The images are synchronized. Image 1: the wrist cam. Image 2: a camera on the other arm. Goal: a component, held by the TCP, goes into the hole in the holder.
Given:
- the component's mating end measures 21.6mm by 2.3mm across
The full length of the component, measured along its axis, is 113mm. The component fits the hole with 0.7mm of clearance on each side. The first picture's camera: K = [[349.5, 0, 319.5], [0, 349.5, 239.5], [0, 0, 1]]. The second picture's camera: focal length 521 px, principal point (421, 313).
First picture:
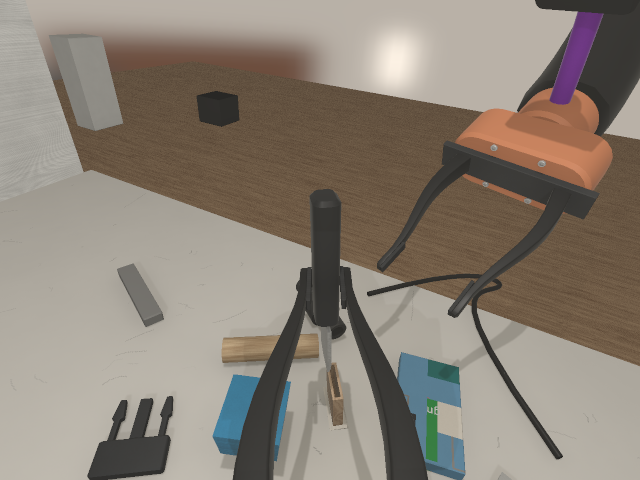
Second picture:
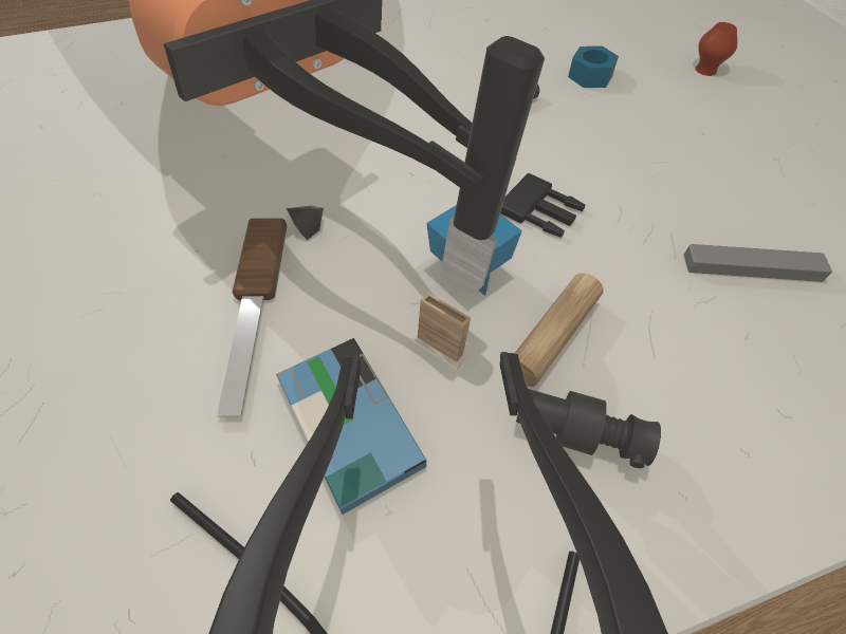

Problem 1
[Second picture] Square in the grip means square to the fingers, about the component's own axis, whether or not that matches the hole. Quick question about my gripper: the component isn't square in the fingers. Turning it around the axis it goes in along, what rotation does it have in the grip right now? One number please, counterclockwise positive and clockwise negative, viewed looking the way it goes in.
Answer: 10°

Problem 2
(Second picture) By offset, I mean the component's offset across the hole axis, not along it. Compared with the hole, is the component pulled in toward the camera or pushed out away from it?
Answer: Pushed out

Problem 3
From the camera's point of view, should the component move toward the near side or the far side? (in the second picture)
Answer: Toward the near side.

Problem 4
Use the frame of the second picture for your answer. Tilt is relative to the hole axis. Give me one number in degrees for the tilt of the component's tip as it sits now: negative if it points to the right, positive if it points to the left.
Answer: +2°

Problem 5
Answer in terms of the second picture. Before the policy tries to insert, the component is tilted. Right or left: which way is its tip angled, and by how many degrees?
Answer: Left, 2 degrees

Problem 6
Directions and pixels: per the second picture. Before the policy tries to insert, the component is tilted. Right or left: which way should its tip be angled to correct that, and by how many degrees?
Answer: Right, 2 degrees

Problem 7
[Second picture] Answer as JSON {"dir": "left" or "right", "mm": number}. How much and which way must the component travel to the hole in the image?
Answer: {"dir": "left", "mm": 5.1}

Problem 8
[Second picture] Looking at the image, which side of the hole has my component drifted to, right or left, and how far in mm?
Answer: Right, 5.1 mm

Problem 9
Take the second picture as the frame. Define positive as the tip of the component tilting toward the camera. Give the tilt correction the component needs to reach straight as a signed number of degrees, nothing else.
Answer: 3

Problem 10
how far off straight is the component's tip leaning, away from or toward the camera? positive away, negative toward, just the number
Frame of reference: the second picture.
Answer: +3°
